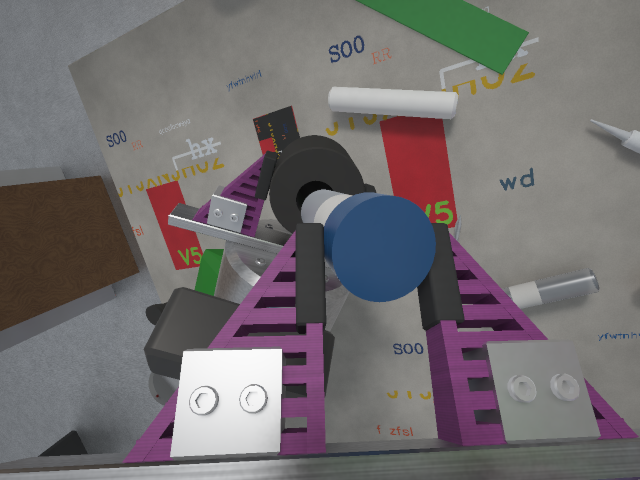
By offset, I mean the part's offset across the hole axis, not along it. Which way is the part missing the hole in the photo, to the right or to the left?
It's missing it to the right.

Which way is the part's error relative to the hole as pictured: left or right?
Right

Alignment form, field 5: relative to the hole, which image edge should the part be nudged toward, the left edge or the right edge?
Left edge

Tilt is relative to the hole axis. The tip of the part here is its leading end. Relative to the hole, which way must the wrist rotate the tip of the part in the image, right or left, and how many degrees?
Right, 8 degrees

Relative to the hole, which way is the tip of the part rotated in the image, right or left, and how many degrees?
Left, 8 degrees

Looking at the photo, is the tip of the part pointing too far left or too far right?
It's pointing too far left.

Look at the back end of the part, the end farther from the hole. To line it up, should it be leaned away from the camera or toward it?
Away

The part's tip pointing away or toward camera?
away

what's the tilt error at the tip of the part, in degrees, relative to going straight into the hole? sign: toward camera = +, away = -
-13°

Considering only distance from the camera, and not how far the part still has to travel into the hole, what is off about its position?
It is too close to the camera

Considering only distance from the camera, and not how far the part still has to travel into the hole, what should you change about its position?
Move it farther from the camera

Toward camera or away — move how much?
4 mm away from the camera.
